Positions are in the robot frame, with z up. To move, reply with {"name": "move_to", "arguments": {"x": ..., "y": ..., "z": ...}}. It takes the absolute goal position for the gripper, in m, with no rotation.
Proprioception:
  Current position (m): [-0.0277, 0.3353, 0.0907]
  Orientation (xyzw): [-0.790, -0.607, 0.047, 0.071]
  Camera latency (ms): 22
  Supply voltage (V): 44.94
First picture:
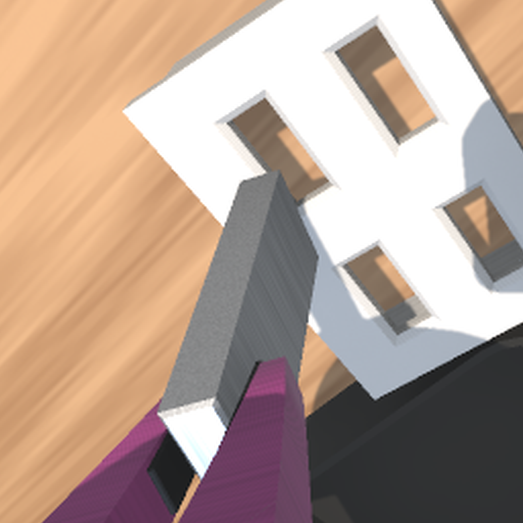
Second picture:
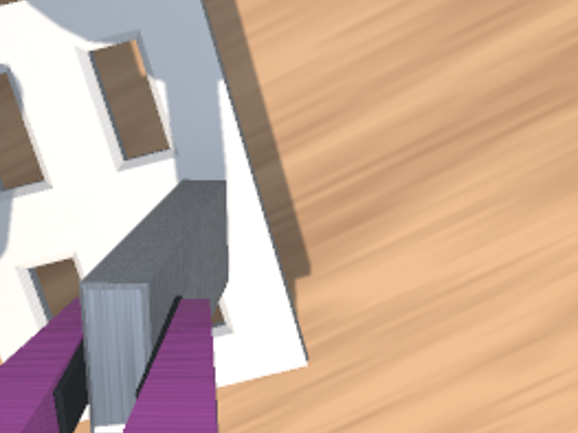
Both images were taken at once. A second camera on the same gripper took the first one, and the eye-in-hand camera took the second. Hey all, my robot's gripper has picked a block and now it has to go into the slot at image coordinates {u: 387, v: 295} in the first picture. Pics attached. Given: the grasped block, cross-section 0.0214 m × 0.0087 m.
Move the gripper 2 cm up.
{"name": "move_to", "arguments": {"x": -0.0277, "y": 0.3353, "z": 0.1107}}
